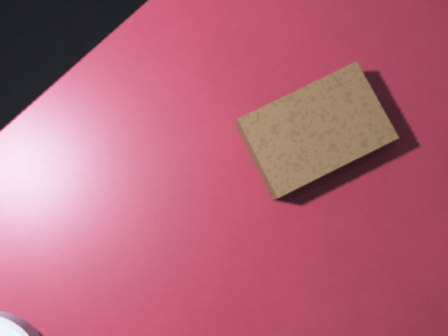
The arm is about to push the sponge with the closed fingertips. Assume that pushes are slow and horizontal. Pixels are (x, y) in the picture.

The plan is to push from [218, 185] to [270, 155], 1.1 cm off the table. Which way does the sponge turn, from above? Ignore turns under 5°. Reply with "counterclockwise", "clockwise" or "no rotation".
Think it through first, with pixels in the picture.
In the picture, it goes mostly right.
The center of mass is at [314, 131].
The push's line passes through the center of mass.
Pushing right, through the center of mass, slides it with almost no turn.
Answer: no rotation
